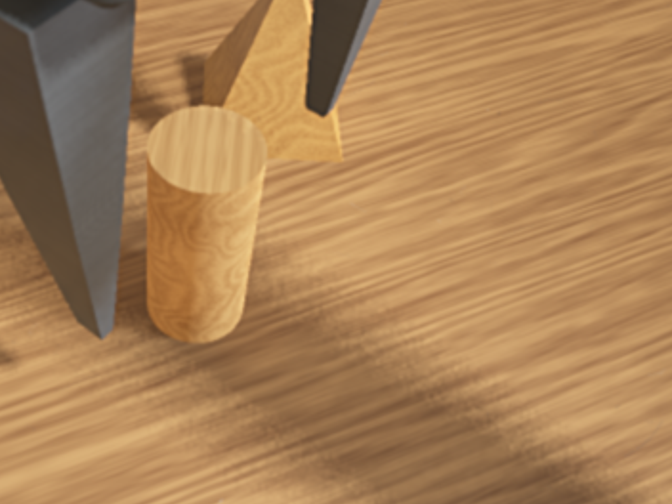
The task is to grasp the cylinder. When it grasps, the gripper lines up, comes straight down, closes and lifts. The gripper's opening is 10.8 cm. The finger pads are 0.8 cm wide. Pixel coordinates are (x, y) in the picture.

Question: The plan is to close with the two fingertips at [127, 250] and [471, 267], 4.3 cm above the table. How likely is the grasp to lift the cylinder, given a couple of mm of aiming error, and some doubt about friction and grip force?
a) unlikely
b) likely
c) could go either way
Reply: c
